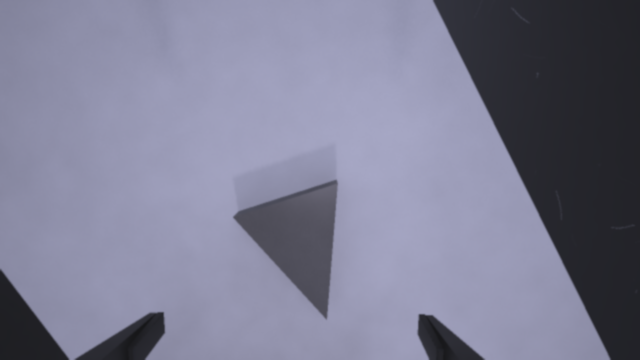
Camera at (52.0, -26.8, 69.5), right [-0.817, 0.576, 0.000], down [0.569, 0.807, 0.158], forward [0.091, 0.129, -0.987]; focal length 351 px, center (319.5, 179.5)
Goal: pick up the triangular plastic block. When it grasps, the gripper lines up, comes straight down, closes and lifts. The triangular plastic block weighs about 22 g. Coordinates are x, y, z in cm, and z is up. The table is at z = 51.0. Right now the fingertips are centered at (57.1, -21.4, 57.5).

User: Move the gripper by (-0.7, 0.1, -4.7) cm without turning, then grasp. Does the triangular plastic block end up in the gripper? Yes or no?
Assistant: No

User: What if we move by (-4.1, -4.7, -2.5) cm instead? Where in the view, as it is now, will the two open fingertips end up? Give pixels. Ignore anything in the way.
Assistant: (195, 149) and (422, 151)

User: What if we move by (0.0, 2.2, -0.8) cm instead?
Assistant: (208, 352) and (441, 353)

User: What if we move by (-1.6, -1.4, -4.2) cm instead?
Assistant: (210, 234) and (405, 236)

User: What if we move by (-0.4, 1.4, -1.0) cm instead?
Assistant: (205, 330) and (438, 332)
